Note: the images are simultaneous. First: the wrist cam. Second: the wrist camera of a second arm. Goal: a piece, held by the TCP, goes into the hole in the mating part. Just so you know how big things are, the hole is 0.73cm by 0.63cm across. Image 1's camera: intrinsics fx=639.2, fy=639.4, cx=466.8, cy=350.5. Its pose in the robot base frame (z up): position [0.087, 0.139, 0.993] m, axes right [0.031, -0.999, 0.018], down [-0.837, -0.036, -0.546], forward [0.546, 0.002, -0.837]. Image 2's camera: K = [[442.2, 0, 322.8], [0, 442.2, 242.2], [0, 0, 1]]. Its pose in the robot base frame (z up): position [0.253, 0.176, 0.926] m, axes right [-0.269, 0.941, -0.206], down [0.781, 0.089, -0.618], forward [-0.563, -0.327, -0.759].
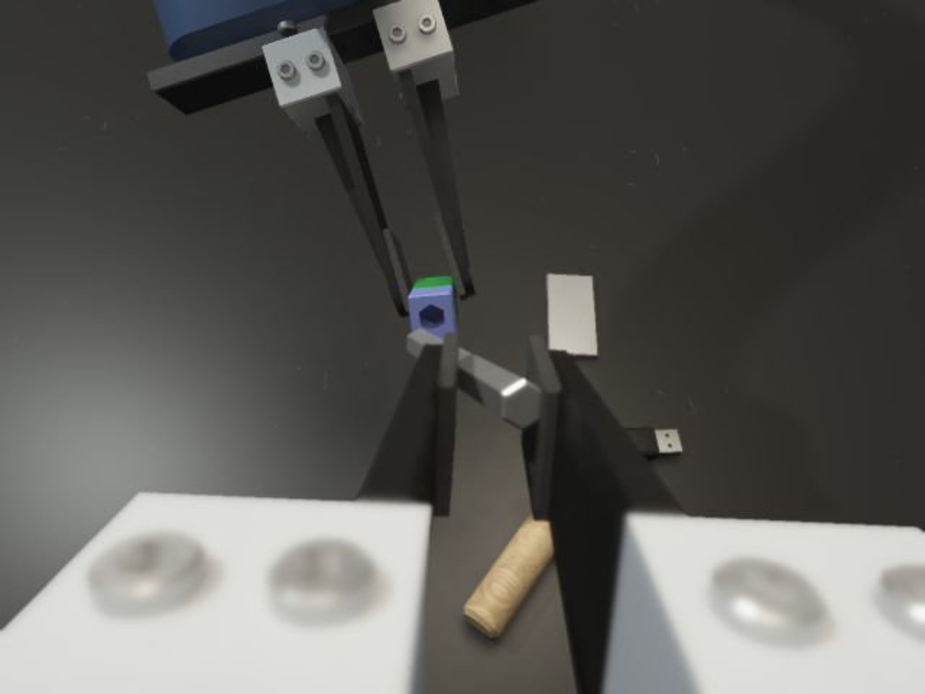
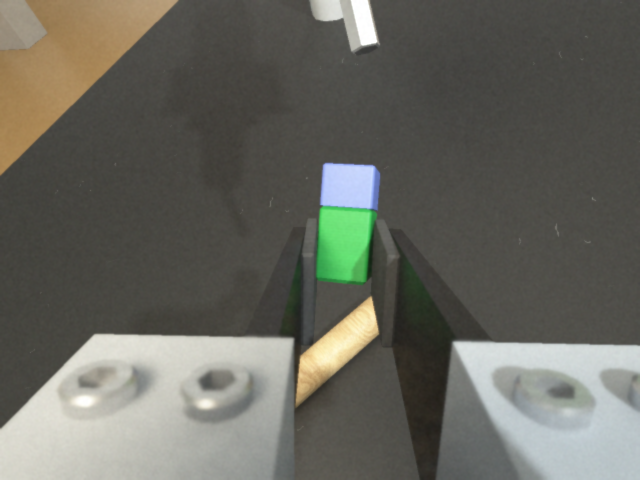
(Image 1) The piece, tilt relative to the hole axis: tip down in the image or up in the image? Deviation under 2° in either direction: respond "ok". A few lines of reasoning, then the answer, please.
Tip at [419, 342]
50 mm back along its center line: [490, 385]
If it were straight, that would be at [389, 440]
The difference has a component of 48.3 px up in the image
At about 6.51 px/mm, that's 48.3 / 6.51 = 7.4 mm
Its tail end leans asin(7.4 / 50) = 9° that way, so its tip points down in the image
So: Down
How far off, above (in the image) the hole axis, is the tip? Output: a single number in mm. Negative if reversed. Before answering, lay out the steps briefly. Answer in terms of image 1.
Tip at [419, 342], hole at [431, 317]
Gap along the axis ≈ 25.2 mm
Pushed straight in, it lands at [427, 315]
Its miss has a component of 2.6 px up in the image
Scale that way ≈ 3.81 px/mm
Offset = 2.6 / 3.81 = 0.7 mm
So: 0.7
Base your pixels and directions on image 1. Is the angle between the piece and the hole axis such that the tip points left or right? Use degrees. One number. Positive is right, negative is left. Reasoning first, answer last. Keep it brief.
Tip at [419, 342]
50 mm back along its center line: [490, 385]
If it were straight, that would be at [389, 440]
The difference has a component of 100.3 px right
At about 7.01 px/mm, that's 100.3 / 7.01 = 14.3 mm
Its tail end leans asin(14.3 / 50) = 17° that way, so its tip points left
So: -17
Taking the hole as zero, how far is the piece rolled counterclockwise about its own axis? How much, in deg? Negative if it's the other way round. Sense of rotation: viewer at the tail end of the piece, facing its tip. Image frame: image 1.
-8
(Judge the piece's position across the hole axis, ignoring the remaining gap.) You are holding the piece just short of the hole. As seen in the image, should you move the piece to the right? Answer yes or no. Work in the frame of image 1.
Yes
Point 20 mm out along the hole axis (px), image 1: [426, 339]
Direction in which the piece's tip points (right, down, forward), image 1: [-0.27, -0.13, 0.95]
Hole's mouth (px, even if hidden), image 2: [352, 167]
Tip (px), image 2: [366, 50]
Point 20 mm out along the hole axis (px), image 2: [360, 76]
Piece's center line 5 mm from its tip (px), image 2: [360, 26]
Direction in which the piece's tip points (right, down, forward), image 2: [0.25, 0.96, 0.11]
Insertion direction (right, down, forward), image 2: [-0.07, 1.00, 0.06]
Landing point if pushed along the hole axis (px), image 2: [356, 167]
